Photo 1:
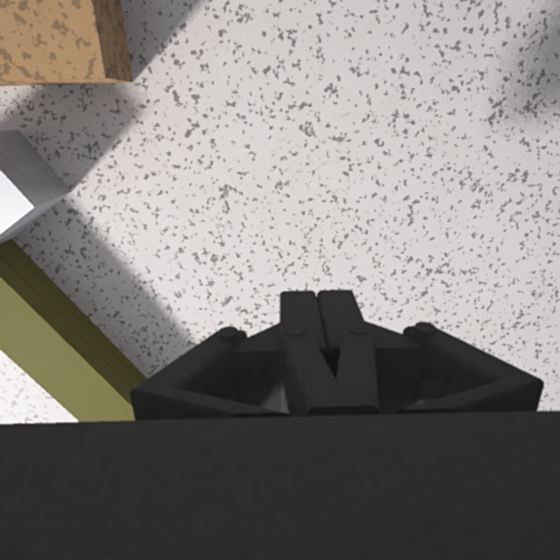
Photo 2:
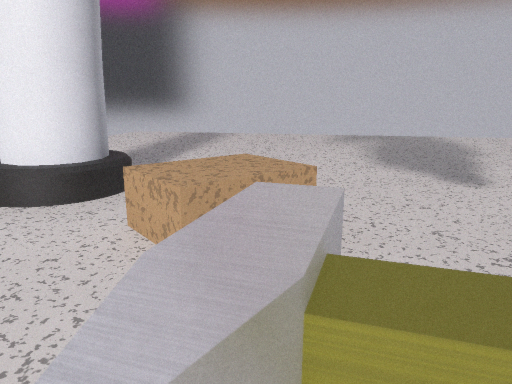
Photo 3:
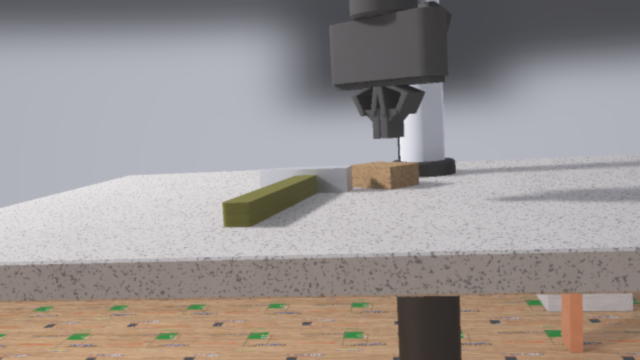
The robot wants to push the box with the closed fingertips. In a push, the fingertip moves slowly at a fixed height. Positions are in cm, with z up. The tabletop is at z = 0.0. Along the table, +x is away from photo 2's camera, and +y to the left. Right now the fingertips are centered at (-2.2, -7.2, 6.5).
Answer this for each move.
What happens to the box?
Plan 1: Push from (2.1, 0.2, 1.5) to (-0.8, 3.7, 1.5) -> It slides, and turns clockwise by about 10° (seen from above).
